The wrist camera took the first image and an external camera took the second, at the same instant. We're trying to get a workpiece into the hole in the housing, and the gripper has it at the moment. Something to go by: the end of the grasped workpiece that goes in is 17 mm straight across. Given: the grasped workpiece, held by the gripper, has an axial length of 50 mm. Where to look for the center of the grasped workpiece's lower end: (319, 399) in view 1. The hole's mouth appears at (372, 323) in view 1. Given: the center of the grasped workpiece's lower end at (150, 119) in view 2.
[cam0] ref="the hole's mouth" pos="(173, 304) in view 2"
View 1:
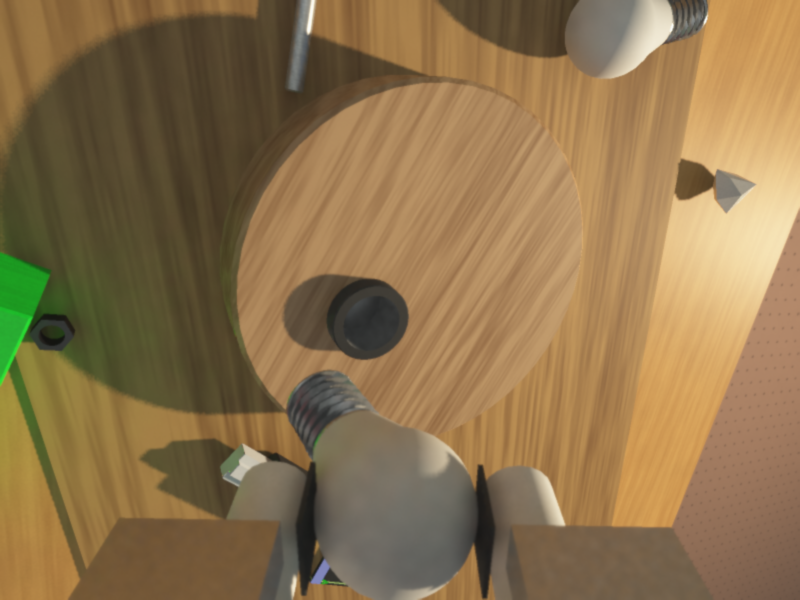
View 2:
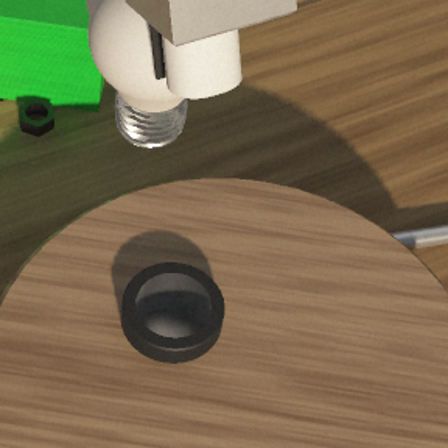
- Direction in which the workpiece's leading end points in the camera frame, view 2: [-0.09, 0.53, 0.84]
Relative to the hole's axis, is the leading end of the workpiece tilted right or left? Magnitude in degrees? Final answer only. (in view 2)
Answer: 1° right
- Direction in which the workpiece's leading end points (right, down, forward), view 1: [-0.50, -0.43, 0.76]
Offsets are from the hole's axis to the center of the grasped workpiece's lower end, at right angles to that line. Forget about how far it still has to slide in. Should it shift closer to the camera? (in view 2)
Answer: Yes
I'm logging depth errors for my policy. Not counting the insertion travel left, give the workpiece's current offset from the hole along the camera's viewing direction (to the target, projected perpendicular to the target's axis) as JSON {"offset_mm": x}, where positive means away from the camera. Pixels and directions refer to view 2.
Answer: {"offset_mm": 25}
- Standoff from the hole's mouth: 39 mm
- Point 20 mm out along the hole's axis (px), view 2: (181, 258)
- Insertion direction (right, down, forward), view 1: [-0.40, -0.36, 0.84]
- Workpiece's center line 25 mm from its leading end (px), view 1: (369, 471)
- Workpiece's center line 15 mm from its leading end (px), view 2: (152, 85)
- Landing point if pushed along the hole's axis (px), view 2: (138, 215)
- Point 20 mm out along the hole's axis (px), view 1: (397, 352)
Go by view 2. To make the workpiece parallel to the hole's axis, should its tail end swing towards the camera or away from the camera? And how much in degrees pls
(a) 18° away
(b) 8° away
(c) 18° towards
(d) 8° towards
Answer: b
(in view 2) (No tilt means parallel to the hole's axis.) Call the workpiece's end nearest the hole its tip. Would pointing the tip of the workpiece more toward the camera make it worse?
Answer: No
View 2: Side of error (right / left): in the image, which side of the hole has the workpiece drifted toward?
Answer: Left
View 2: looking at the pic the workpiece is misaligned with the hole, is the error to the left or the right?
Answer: to the left
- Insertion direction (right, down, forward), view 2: [-0.12, 0.65, 0.75]
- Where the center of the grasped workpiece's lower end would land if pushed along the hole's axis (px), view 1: (282, 329)
